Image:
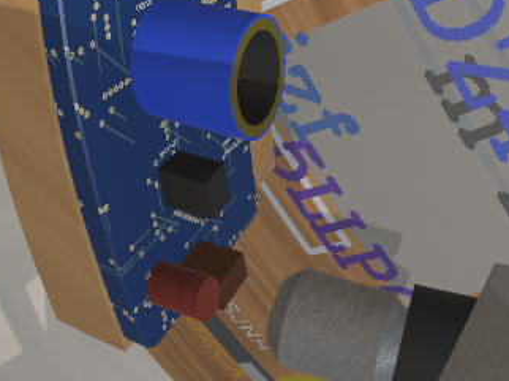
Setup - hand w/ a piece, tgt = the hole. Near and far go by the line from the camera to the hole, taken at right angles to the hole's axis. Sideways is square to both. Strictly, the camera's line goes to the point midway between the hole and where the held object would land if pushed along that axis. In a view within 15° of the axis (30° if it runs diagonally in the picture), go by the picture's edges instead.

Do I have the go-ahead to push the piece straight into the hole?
Not yet. Swing the piece's back end 6.3° toward the top of the picture and 9.6° nearer to the camera, pivoting on its tip. Move the piece 29 mm toward the top of the picture and 4 mm further from the camera. Then push it straight in.
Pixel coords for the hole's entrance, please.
(259, 77)
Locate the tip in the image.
(278, 311)
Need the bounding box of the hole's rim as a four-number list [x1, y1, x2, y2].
[236, 29, 279, 125]
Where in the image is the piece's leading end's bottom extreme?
(270, 344)
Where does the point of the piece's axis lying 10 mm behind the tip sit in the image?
(364, 337)
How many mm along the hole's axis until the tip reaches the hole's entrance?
9 mm
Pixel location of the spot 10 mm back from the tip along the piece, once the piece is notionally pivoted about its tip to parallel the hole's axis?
(363, 330)
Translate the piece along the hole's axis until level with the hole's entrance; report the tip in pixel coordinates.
(206, 289)
